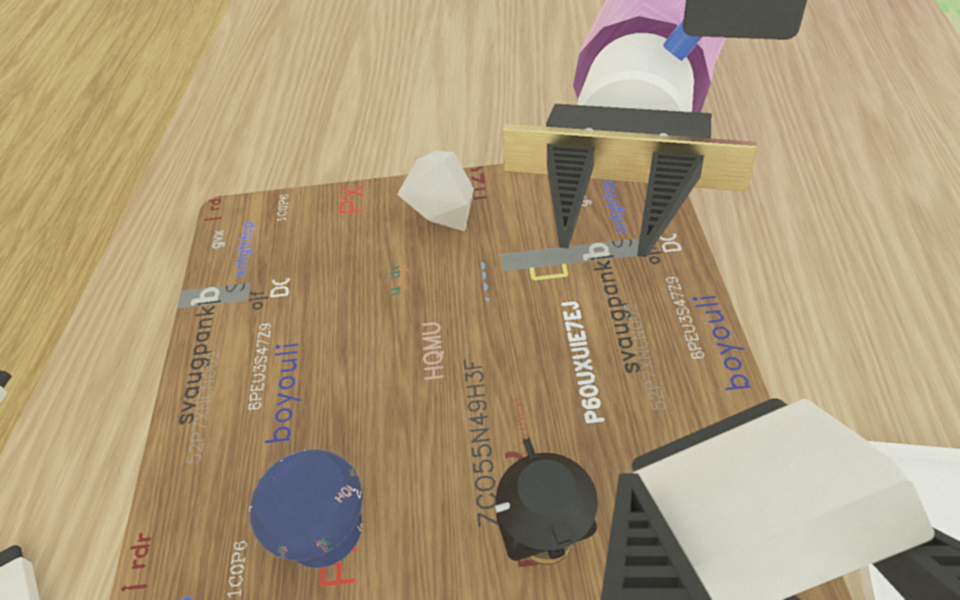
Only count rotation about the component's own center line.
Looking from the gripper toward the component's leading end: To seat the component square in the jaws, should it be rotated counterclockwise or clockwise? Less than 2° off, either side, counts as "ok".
clockwise
